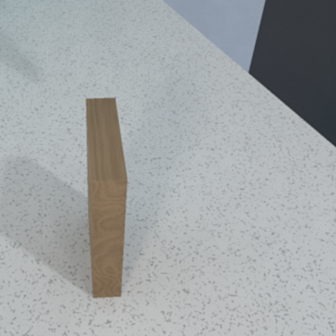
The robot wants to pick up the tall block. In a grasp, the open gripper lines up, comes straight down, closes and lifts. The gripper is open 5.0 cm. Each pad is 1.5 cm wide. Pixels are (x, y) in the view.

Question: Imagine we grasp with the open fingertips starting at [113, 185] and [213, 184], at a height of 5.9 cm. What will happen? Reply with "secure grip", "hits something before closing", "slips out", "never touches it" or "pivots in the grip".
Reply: hits something before closing
